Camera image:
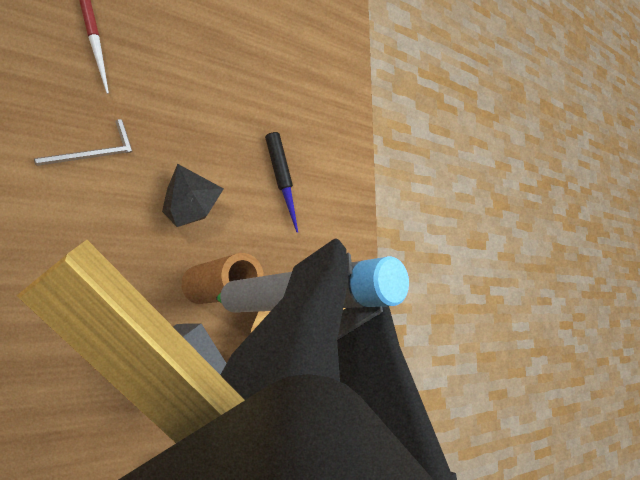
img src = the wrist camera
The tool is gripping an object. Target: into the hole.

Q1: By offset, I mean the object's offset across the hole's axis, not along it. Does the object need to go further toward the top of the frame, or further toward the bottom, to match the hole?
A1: Further toward the top
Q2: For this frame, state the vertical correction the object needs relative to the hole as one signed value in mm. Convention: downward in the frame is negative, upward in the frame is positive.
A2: +10 mm
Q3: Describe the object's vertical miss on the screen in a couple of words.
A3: Too far down
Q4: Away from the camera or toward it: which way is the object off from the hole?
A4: toward
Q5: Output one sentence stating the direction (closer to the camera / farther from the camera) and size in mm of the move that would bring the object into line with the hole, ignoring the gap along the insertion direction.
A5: Move it 18 mm farther from the camera.
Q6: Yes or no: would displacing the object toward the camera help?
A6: No
